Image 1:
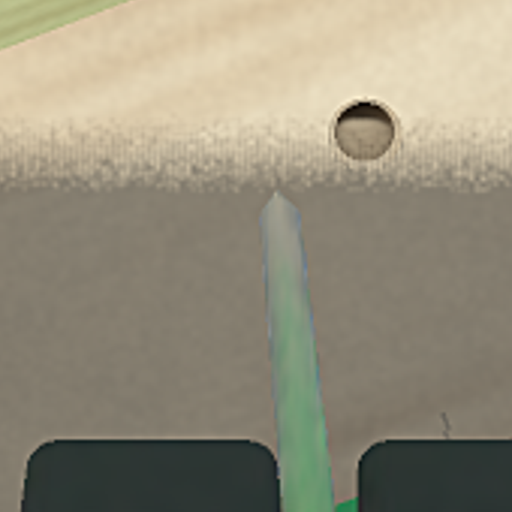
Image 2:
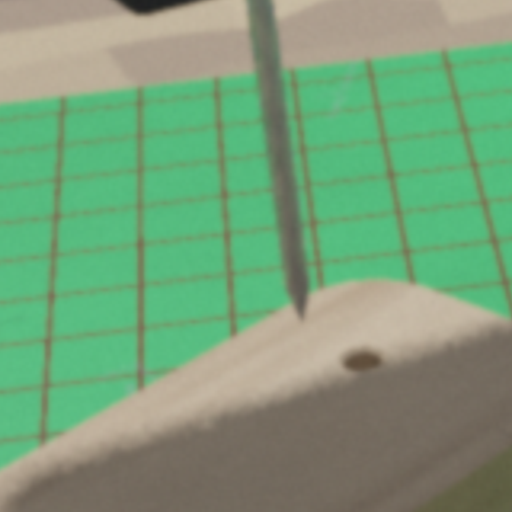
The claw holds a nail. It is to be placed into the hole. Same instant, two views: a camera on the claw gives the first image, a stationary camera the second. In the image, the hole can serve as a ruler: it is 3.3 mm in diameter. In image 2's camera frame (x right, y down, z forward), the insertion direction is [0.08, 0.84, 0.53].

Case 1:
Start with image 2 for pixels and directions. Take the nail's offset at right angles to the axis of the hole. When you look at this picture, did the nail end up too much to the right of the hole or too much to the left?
left
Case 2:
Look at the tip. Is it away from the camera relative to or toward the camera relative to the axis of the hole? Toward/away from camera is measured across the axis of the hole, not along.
toward
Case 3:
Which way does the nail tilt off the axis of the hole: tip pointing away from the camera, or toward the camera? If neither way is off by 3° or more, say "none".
none
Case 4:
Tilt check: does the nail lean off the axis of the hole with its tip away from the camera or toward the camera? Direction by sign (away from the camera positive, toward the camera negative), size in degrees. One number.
0
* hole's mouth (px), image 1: (365, 134)
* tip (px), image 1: (277, 193)
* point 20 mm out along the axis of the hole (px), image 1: (401, 317)
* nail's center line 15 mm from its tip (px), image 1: (291, 339)
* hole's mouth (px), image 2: (362, 358)
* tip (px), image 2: (302, 321)
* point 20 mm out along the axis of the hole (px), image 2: (335, 136)
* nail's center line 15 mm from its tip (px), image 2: (279, 150)
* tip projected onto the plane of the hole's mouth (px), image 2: (310, 380)
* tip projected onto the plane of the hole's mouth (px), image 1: (273, 148)
